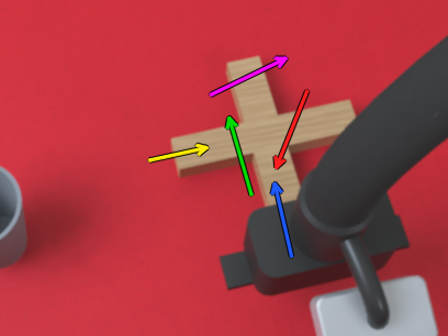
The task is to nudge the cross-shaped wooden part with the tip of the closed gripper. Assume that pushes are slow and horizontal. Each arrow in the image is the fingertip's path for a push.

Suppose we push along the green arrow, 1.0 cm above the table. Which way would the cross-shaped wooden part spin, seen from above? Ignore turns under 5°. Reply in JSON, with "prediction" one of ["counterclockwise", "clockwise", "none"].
{"prediction": "clockwise"}
